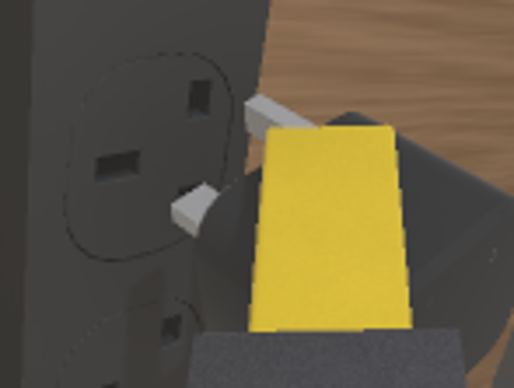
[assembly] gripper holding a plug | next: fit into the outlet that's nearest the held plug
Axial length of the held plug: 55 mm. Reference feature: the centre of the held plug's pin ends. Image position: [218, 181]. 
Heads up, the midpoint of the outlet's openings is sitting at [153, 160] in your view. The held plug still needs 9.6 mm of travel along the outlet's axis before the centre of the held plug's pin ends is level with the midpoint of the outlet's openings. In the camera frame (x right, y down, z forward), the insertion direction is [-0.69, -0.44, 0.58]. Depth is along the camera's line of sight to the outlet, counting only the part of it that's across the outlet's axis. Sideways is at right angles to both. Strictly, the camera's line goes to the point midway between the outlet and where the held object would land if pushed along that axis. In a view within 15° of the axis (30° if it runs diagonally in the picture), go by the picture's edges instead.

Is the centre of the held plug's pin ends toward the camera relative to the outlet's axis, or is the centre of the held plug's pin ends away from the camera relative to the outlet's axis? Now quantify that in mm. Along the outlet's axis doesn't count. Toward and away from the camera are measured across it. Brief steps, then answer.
Tip at [218, 181], outlet at [153, 160]
Gap along the axis ≈ 9.6 mm
Pushed straight in, it lands at [187, 161]
Its miss has a component of 28.5 px away from the camera
Scale that way ≈ 3.83 px/mm
Offset = 28.5 / 3.83 = 7.4 mm
Final answer: 7.4 mm away
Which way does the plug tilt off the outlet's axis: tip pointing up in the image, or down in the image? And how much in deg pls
0 degrees
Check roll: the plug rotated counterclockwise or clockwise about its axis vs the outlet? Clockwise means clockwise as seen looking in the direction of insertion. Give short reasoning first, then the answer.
Across its tip, its midline runs from [170, 211] to [263, 153]
Matched to the outlet, that would run from [170, 194] to [261, 169]
So it's rolled about 19° counterclockwise
Final answer: Counterclockwise
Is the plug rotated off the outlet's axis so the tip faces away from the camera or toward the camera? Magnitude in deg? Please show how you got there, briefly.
If it were straight, the plug would be seen about 47° from end-on
It's seen about 52° from end-on
Its rear end leans 52 - 47 = 5° away from the camera, so its tip points toward the camera
Final answer: 5 degrees toward
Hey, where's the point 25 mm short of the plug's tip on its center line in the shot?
[313, 245]
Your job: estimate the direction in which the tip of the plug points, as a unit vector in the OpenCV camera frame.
[-0.72, -0.47, 0.52]
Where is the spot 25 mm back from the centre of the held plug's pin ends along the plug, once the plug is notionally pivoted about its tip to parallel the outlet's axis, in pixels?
[308, 240]
